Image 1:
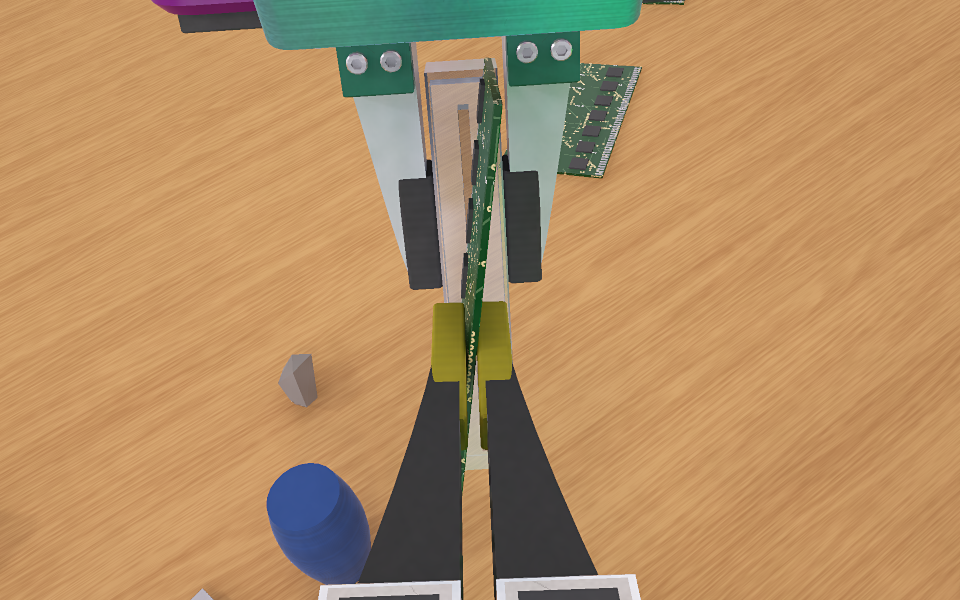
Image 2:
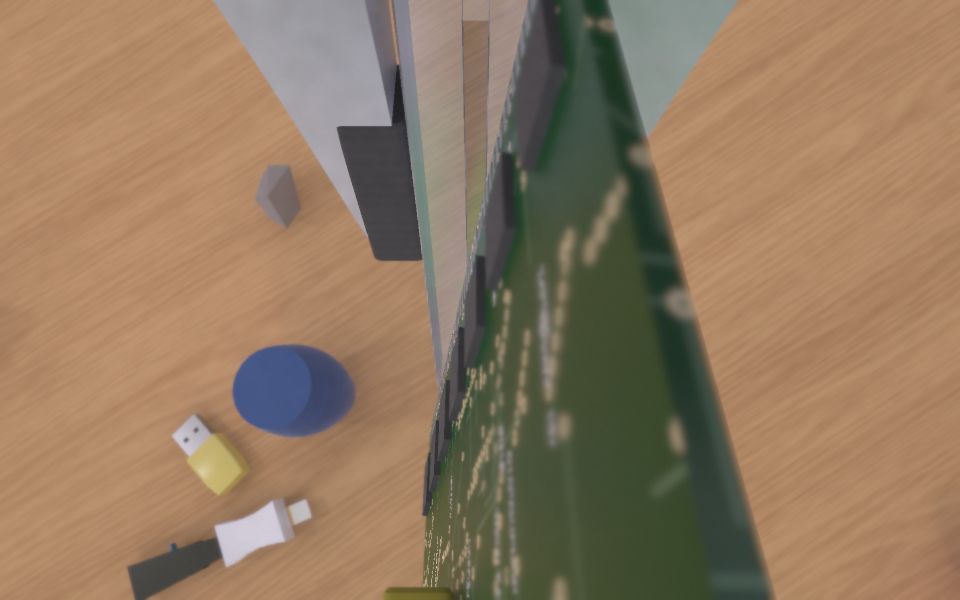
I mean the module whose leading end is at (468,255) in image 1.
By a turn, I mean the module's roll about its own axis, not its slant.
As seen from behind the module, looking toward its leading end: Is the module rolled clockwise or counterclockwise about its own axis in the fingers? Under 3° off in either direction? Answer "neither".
clockwise
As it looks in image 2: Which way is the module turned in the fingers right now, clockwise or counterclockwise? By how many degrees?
7° clockwise
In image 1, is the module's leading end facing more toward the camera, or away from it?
away
